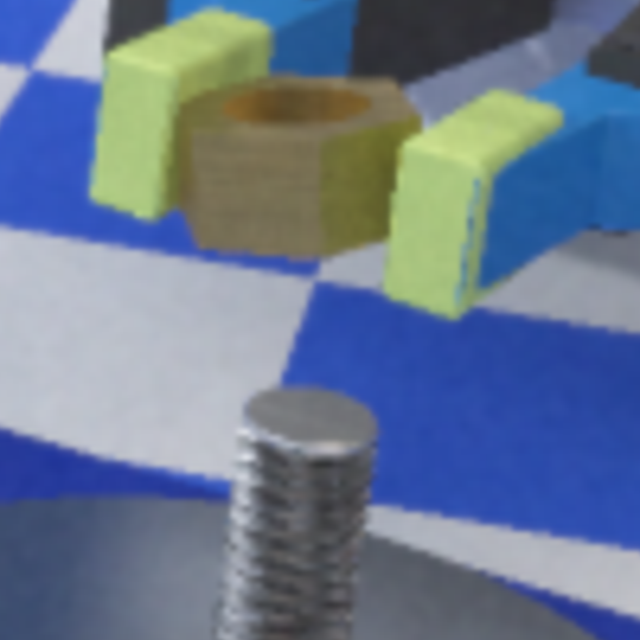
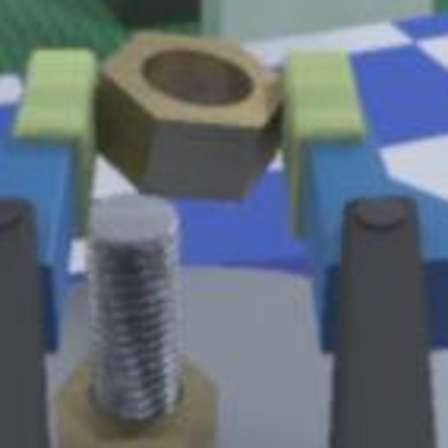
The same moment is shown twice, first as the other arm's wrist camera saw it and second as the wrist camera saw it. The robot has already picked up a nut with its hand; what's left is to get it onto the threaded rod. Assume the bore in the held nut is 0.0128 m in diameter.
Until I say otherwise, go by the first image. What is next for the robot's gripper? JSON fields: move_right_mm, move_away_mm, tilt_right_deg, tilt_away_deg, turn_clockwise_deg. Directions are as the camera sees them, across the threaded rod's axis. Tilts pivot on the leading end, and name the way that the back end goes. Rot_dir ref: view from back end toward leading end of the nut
{"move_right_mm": 3.0, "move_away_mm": -8.6, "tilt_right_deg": 9, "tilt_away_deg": -5, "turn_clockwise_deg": 0}
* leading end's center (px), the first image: (300, 221)
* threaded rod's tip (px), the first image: (311, 415)
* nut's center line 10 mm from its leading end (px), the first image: (296, 108)
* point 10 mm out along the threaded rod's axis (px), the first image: (325, 305)
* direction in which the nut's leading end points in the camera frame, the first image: [0.04, 0.99, 0.16]
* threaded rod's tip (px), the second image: (131, 216)
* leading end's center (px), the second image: (181, 153)
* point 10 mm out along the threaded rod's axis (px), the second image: (129, 148)
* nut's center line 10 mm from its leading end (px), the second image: (197, 78)
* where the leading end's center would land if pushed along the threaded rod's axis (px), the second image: (182, 247)
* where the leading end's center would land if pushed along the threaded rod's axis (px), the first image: (281, 366)

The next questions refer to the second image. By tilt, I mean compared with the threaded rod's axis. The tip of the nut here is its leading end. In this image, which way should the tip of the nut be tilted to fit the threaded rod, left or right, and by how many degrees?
Right, 10 degrees

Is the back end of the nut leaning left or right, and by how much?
Right, 10°
